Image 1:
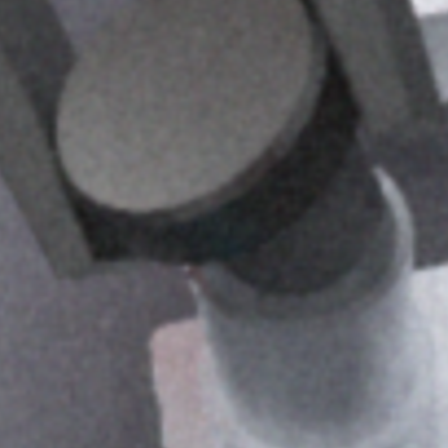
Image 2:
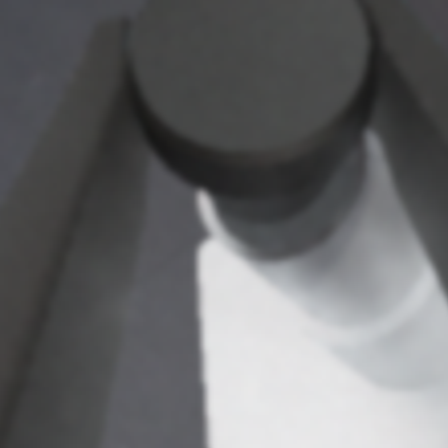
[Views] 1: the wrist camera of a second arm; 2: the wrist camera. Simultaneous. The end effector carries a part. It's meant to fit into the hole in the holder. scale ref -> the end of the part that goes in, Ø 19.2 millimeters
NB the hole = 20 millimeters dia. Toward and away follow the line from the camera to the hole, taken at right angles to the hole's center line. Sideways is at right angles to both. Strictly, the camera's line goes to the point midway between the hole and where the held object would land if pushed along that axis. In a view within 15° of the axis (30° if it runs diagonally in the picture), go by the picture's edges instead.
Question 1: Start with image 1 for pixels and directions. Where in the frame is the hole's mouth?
[298, 236]
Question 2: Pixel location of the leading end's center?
[303, 219]
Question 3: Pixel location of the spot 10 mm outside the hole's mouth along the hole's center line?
[288, 175]
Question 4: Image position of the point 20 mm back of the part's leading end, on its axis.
[205, 110]
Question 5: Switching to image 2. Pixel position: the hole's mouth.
[281, 167]
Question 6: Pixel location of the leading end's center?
[264, 155]
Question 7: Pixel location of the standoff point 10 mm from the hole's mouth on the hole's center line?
[246, 132]
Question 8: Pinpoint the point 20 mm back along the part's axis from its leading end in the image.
[253, 65]
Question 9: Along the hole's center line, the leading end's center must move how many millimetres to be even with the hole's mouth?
3.2 mm
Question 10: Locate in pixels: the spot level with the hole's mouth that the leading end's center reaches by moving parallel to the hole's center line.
[275, 166]
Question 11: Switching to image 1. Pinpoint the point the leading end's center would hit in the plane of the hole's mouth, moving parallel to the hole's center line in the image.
[306, 238]
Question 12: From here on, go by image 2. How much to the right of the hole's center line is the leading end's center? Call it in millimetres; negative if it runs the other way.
-0.4
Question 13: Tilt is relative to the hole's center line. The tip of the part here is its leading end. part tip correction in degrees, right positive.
17.1
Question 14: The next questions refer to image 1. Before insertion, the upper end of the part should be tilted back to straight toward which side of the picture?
Right
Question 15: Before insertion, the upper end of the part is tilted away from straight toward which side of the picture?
Left
